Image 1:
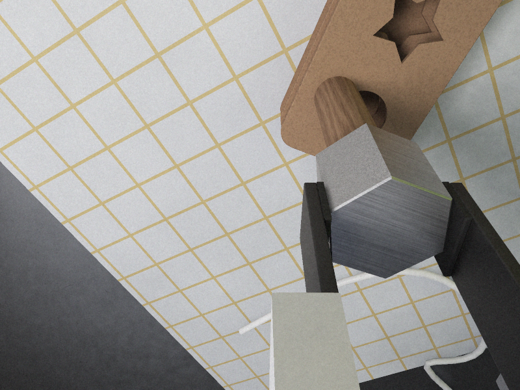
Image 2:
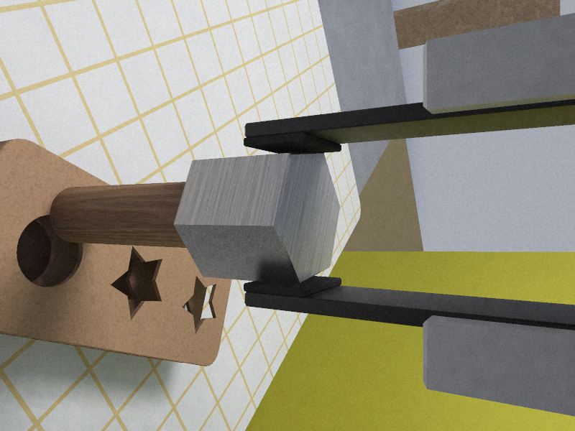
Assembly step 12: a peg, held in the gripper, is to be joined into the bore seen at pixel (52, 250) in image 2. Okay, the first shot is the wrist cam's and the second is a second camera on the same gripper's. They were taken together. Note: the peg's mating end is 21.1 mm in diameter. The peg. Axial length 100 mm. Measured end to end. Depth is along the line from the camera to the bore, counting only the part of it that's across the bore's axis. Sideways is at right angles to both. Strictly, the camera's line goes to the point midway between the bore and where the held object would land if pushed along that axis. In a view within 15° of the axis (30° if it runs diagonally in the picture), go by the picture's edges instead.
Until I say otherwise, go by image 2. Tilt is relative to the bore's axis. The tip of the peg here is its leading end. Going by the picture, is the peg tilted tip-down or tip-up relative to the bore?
tip-up
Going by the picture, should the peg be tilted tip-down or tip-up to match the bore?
tip-down
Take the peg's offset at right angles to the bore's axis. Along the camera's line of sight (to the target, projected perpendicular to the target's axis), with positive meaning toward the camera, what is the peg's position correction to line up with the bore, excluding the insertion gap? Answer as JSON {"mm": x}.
{"mm": 10}
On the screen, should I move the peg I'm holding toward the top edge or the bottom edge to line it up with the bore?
bottom
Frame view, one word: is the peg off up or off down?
up
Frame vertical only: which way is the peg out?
Toward the top
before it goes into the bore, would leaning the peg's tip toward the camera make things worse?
no
